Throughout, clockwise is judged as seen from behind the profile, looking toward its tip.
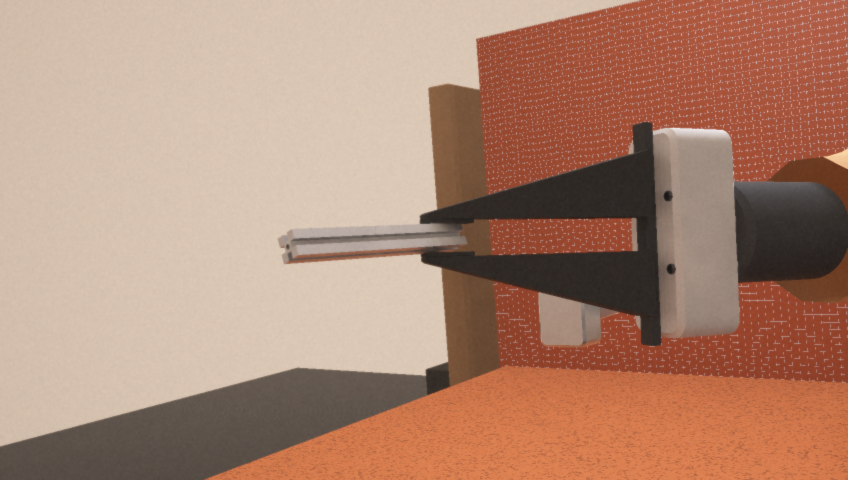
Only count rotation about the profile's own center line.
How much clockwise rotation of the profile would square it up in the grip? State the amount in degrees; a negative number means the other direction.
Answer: -18.1
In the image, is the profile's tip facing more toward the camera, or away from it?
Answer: toward
